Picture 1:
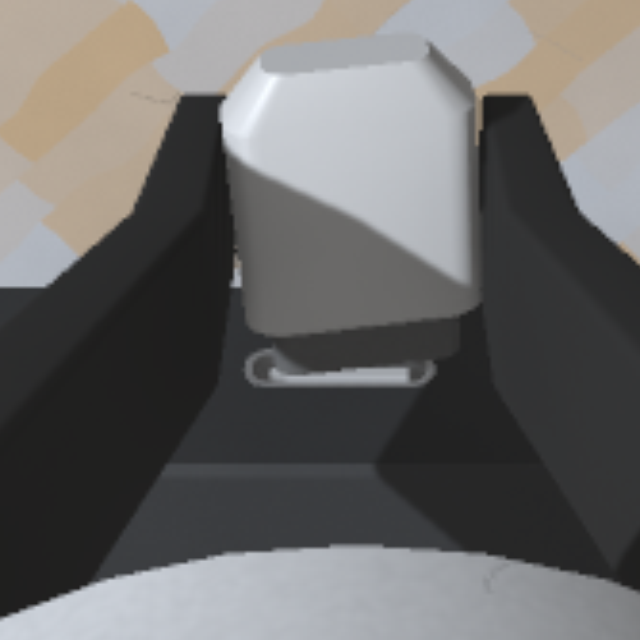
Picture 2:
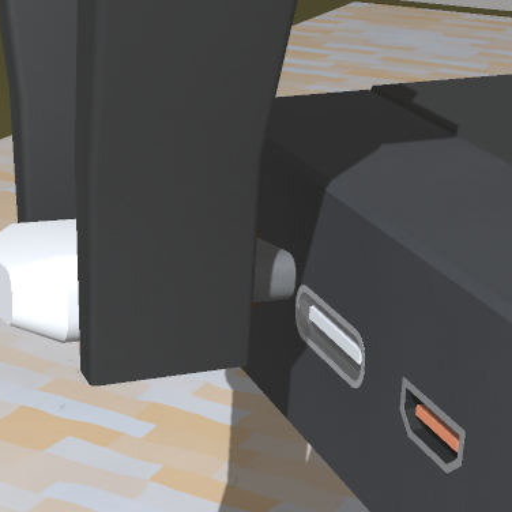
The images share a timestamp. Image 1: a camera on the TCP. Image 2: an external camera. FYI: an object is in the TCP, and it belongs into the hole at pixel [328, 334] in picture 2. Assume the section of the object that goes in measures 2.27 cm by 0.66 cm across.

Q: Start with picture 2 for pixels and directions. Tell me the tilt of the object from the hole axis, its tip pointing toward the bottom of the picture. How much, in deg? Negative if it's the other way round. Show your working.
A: Tip at (261, 261)
30 mm back along its center line: (64, 278)
If it were straight, that would be at (60, 284)
The difference has a component of 4.7 px toward the top of the picture
At about 7.28 px/mm, that's 4.7 / 7.28 = 0.6 mm
Its tail end leans asin(0.6 / 30) = 1° that way, so its tip points toward the bottom of the picture
=> 1
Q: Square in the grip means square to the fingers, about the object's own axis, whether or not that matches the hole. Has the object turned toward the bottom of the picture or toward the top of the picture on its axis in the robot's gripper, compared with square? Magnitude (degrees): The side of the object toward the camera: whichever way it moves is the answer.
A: 6° up
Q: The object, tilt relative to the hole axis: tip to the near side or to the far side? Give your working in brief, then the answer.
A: If it were straight, the object would be seen about 69° from end-on
It's seen about 65° from end-on
Its tail end leans 69 - 65 = 4° to the near side, so its tip points to the far side
=> Far side
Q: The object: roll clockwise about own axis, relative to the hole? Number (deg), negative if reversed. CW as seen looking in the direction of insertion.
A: -6
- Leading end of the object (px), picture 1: (367, 352)
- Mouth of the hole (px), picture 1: (339, 367)
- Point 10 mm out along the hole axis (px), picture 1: (339, 302)
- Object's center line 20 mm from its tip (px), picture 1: (356, 212)
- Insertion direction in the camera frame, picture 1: [0.00, 0.88, 0.47]
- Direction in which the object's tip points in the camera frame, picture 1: [0.07, 0.86, 0.51]
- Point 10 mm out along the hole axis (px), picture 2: (265, 343)
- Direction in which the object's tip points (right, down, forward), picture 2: [0.93, -0.14, 0.33]
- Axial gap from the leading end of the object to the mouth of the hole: 9.8 mm
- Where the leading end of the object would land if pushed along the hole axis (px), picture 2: (323, 254)
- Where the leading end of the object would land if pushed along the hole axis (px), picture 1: (366, 418)
